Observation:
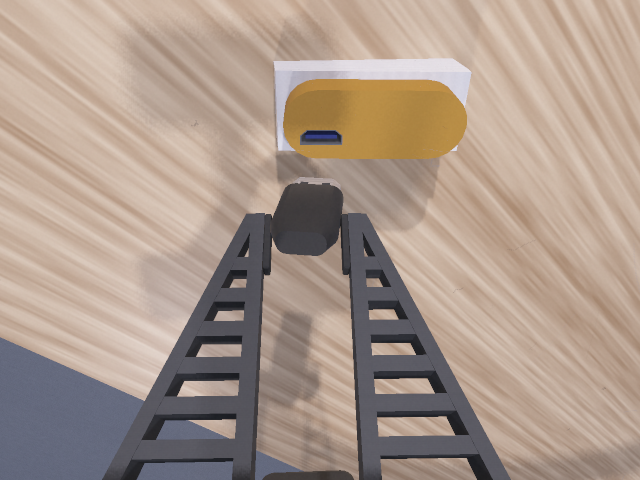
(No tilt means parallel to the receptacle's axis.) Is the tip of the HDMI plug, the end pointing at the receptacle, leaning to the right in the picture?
Yes

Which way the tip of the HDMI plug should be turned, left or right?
It should be turned to the left.

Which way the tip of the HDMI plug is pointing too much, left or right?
It points too much to the right.

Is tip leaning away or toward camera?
away

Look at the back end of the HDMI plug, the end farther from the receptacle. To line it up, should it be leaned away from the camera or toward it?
Away

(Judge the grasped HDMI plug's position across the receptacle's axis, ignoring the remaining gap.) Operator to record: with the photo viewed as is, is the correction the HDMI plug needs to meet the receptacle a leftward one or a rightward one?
Rightward

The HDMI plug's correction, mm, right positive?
2 mm

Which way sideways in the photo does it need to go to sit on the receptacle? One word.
right
